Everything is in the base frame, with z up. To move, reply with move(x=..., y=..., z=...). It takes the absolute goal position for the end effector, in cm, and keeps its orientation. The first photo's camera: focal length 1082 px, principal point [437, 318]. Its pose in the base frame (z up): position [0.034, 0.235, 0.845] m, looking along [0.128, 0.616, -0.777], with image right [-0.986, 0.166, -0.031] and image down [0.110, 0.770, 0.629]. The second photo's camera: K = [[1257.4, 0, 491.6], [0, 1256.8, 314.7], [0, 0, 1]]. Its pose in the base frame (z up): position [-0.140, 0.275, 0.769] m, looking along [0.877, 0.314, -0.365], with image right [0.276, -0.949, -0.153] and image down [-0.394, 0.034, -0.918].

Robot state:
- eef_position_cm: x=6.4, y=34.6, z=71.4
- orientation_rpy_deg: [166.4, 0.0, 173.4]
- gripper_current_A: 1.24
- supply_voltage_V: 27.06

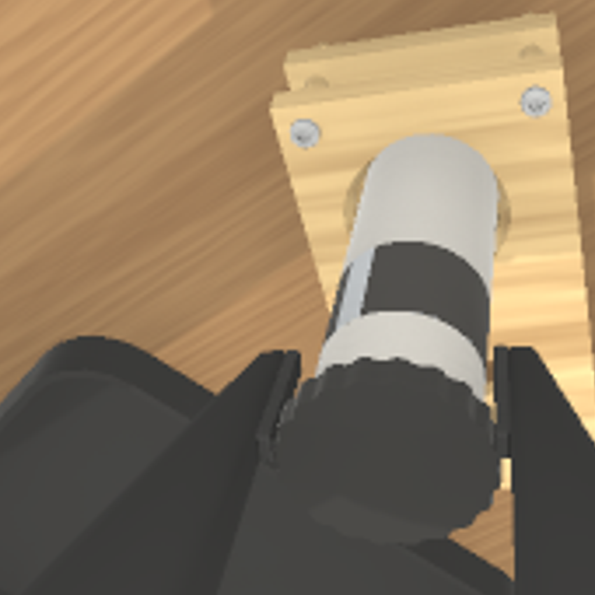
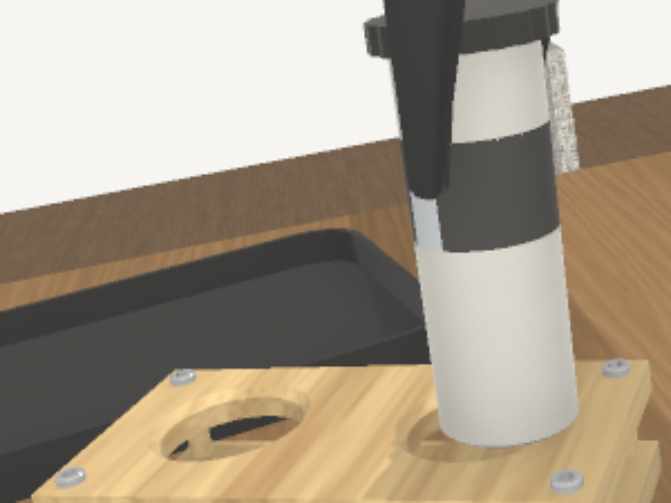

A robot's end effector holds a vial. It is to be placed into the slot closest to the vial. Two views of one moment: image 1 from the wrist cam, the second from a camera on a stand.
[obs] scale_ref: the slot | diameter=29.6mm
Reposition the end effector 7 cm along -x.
move(x=-0.6, y=34.6, z=71.4)
